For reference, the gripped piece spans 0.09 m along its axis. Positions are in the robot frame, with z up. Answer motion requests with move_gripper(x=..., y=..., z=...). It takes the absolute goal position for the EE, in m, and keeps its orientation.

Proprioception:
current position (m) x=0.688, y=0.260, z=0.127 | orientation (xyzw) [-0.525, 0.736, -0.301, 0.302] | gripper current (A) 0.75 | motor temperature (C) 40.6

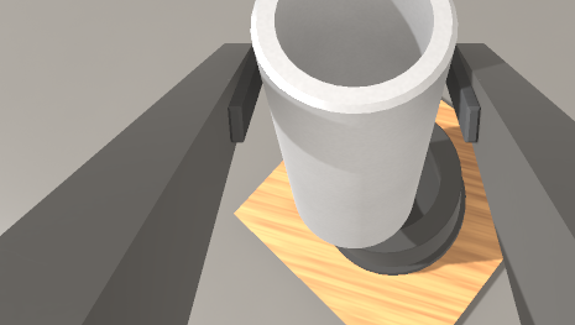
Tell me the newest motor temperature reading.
40.6 C

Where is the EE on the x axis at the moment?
0.688 m
